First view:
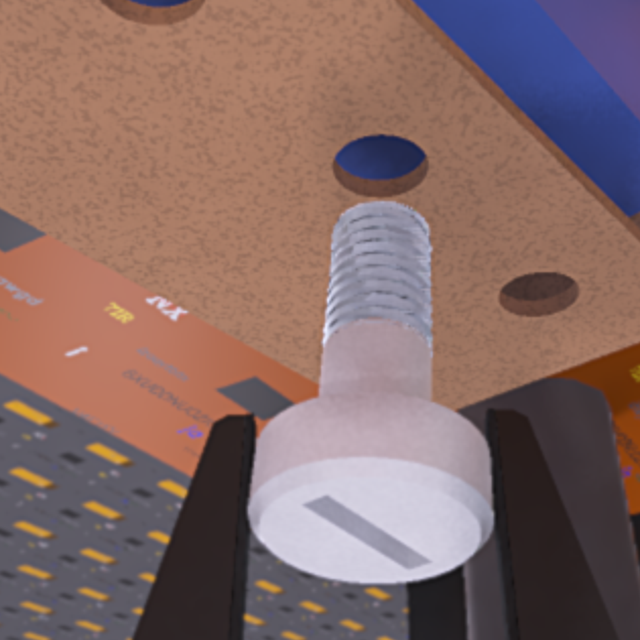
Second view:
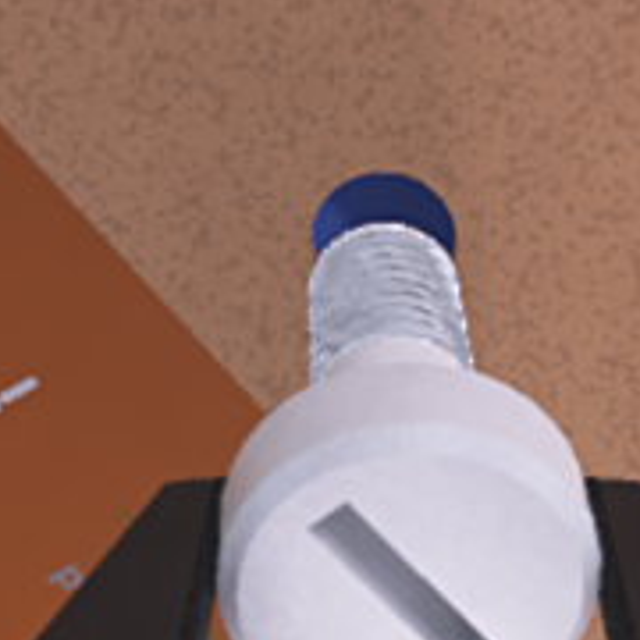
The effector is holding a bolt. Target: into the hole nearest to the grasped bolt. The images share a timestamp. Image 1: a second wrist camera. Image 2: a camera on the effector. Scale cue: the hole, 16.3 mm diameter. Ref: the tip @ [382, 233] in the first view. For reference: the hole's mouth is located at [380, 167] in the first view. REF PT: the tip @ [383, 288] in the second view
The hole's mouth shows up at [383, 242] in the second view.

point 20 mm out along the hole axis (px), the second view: [381, 310]
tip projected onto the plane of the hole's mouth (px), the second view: [384, 242]
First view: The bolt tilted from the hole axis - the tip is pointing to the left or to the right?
right
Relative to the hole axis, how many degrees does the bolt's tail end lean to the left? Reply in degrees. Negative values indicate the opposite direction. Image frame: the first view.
+2.8
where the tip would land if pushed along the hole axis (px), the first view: [380, 167]
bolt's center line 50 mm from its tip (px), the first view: [370, 526]
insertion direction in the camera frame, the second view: [0.00, -0.41, 0.91]
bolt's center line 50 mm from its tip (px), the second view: [410, 588]
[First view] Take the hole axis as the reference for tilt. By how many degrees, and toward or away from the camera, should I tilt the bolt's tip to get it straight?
6.7 degrees, toward the camera.
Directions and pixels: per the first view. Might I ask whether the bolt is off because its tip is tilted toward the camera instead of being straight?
No
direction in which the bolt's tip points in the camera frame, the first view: [0.03, -0.70, 0.72]
